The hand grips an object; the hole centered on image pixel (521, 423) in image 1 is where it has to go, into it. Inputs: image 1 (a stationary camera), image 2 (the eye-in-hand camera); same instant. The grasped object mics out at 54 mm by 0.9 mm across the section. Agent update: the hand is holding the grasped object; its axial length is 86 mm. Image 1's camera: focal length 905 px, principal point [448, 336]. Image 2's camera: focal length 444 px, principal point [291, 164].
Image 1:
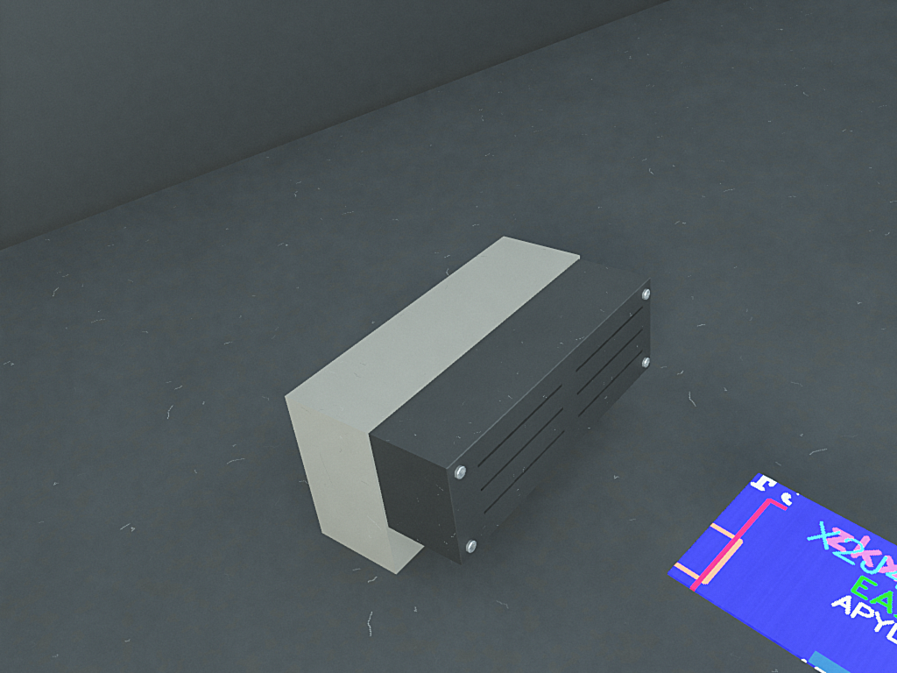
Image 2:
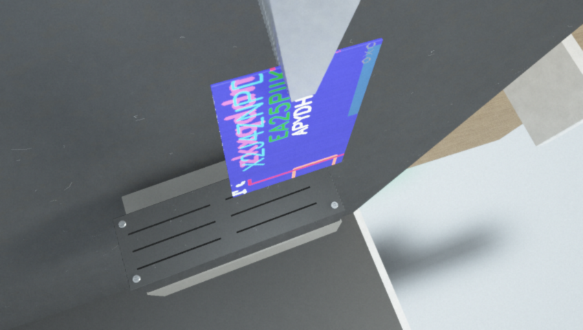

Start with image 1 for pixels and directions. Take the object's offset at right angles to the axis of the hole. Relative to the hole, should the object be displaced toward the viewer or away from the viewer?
Away from the viewer
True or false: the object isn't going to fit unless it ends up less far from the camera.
False
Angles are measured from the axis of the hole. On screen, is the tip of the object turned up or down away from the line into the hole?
up
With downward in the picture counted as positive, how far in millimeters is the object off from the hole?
+6.3 mm
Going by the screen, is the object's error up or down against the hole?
The error is down on the screen.
